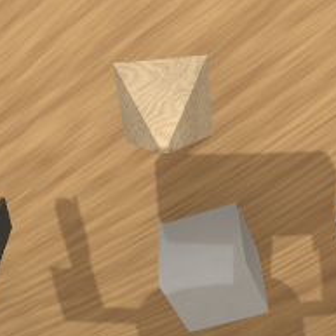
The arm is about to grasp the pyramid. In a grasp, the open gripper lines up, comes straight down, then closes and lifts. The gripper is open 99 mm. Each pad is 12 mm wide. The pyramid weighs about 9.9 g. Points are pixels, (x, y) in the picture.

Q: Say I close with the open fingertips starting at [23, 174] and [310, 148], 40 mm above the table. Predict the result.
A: The fingers miss it, and close on air.
